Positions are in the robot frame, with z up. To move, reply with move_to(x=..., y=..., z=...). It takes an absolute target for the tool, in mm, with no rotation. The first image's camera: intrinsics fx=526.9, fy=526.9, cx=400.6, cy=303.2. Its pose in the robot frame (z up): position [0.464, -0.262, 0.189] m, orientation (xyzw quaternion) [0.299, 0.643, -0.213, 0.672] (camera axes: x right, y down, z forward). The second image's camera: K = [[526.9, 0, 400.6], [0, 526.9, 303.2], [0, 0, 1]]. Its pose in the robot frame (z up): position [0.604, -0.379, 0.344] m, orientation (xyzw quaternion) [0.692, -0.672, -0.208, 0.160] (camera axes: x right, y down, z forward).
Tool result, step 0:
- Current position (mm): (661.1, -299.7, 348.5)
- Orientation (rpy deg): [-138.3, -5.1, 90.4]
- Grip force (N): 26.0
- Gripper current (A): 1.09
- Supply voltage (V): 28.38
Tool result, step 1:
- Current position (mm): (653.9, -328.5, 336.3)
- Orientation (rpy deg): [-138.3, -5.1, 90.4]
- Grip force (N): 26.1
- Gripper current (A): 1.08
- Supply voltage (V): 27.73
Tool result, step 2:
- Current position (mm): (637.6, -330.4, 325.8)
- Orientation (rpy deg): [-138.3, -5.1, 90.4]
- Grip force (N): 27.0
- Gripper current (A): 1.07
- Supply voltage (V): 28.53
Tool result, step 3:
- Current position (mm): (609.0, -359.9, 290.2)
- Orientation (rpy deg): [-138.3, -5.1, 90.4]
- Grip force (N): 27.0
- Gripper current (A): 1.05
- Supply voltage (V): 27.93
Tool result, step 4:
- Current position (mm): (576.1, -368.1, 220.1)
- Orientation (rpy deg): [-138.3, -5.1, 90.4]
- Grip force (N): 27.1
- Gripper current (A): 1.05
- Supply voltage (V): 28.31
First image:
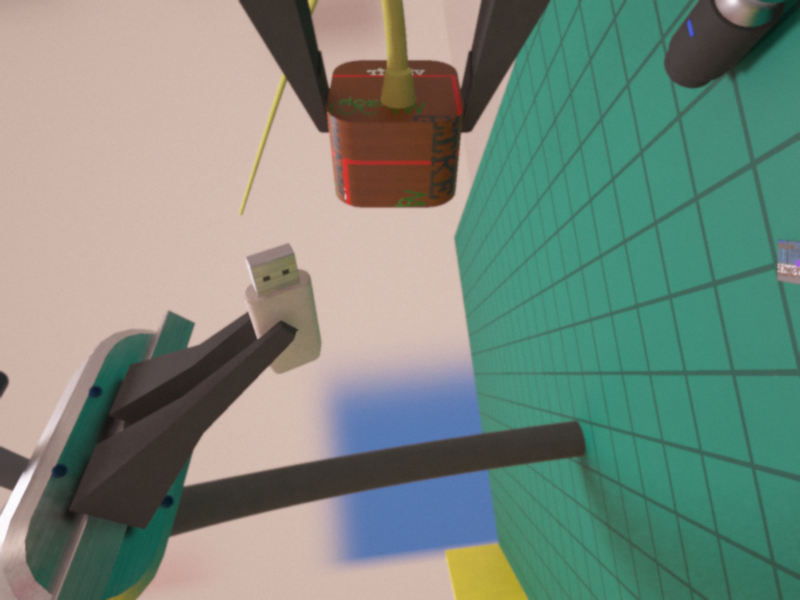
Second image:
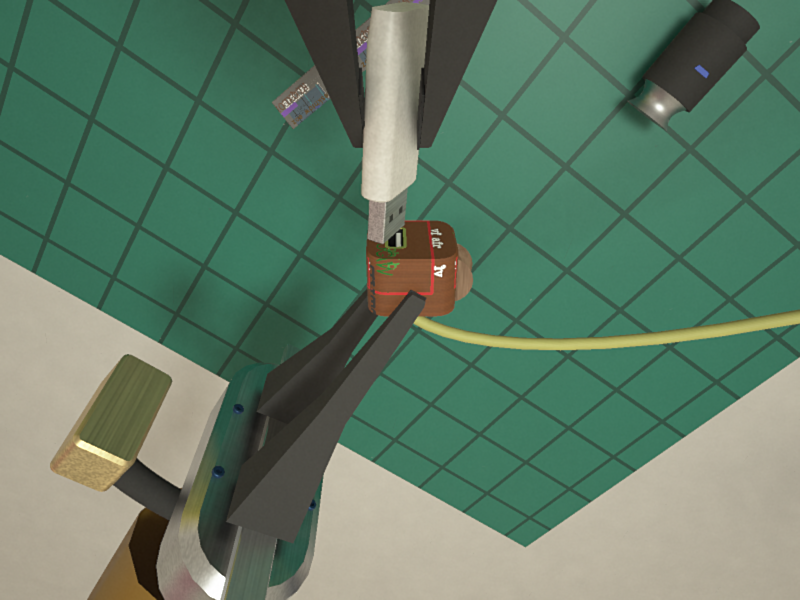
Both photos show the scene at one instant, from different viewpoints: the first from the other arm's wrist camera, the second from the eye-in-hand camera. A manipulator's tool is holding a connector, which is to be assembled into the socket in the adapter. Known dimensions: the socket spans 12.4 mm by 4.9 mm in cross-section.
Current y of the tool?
-368.1 mm
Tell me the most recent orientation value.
[-138.3, -5.1, 90.4]
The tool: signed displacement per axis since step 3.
(-32.9, -8.2, -70.1)
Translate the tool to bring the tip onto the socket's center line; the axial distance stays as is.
move_to(x=578.9, y=-367.7, z=186.8)
